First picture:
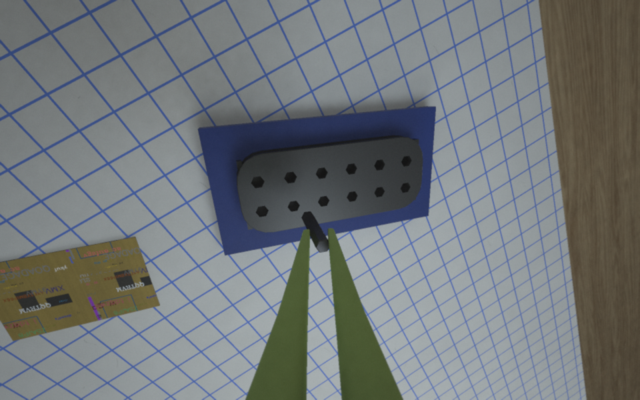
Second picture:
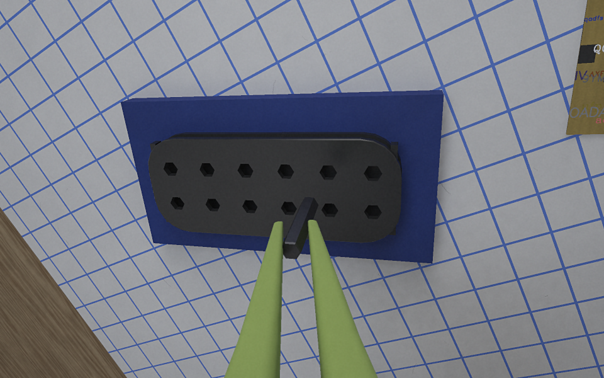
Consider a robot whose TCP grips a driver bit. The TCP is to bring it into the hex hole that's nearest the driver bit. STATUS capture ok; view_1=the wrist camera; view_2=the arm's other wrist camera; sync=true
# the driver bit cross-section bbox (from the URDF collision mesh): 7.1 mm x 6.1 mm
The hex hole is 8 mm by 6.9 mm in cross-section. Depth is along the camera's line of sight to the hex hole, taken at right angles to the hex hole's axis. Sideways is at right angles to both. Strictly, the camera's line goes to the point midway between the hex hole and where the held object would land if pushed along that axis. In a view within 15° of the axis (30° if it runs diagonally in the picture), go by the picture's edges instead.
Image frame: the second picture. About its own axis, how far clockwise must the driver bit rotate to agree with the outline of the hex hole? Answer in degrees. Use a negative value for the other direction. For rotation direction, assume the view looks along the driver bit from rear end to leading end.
-2
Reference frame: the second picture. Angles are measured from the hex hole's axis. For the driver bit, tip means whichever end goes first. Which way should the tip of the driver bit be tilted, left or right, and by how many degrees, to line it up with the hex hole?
Right, 2 degrees
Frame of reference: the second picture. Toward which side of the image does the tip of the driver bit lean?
Left
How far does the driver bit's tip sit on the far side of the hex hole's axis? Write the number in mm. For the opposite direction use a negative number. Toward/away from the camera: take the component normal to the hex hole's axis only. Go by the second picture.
4.0
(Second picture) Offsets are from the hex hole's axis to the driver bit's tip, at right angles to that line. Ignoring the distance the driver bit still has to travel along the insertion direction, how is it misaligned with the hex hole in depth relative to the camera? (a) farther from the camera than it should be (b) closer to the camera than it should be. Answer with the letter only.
a
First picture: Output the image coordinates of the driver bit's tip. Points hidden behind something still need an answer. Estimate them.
[307, 216]
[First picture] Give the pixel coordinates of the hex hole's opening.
[293, 206]
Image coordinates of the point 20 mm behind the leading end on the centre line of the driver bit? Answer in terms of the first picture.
[315, 231]
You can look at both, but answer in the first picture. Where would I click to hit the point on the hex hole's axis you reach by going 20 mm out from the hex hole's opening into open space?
[300, 217]
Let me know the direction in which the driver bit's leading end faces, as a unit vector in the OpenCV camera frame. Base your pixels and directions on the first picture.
[-0.24, -0.33, 0.91]
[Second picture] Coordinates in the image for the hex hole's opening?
[328, 172]
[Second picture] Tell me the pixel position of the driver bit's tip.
[309, 203]
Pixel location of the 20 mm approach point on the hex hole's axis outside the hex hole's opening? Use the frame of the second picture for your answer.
[319, 190]
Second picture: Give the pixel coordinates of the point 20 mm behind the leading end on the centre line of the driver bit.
[299, 228]
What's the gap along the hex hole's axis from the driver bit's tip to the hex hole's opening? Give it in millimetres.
26.8 mm
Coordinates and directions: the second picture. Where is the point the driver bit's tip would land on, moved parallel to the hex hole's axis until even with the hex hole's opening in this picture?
[322, 178]
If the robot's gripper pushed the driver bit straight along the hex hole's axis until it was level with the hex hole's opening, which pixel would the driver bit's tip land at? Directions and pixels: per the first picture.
[297, 200]
